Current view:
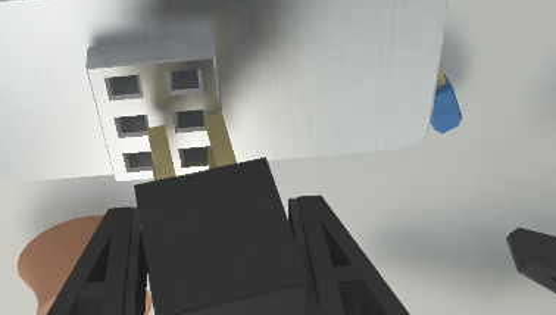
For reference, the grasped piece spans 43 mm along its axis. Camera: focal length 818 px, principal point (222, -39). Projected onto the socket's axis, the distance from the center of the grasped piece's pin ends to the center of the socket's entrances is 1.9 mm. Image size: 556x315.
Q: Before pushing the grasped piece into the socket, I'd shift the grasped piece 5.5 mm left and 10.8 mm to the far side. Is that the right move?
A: No. That move goes the wrong way. Swing the grasped piece's back end 10° left and 2° to the far side, pivoting on its tip. Twist it 3° counterclockwise, as seen from its back end. Shift the grasped piece 5.5 mm left and 10.8 mm to the near side. Then push it straight in.
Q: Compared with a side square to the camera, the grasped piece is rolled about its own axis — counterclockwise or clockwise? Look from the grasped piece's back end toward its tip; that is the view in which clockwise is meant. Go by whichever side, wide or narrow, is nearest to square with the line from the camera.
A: clockwise
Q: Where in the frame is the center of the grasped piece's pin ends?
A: (188, 163)
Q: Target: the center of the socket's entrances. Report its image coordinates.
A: (161, 124)
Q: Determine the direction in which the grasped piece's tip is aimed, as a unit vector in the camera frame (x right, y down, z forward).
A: [-0.23, -0.60, 0.77]
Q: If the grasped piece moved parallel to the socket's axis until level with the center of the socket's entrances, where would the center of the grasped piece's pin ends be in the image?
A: (188, 155)
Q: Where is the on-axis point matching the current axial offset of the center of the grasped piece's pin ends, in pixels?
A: (161, 131)
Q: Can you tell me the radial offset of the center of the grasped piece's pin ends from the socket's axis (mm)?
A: 12.2 mm
